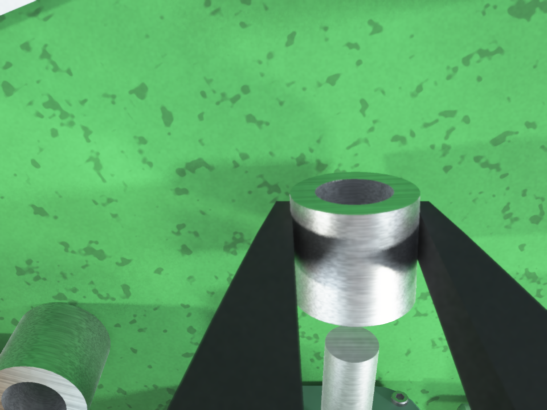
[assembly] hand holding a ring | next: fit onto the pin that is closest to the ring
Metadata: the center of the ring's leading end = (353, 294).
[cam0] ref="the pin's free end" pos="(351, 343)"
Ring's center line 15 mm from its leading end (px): (354, 219)
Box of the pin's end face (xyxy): [325, 325, 379, 362]
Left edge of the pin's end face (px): (325, 339)
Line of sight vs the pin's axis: 48°
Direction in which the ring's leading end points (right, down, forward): [0.05, 0.93, 0.35]
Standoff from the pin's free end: 10 mm
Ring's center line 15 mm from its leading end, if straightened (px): (359, 225)
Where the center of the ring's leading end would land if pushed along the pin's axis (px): (350, 335)
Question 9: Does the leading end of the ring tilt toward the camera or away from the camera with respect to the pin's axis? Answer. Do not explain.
Toward
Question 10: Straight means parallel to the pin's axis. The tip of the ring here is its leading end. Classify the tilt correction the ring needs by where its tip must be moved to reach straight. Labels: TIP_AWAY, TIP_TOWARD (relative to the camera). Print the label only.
TIP_AWAY
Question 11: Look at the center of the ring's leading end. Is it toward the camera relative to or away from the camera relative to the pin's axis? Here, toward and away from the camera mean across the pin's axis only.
Away
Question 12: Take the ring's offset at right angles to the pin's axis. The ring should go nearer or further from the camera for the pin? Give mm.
Nearer, 2 mm.
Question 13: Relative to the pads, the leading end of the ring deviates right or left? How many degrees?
Right, 3°
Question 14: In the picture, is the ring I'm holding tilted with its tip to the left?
No
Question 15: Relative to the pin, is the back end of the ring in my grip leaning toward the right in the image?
No
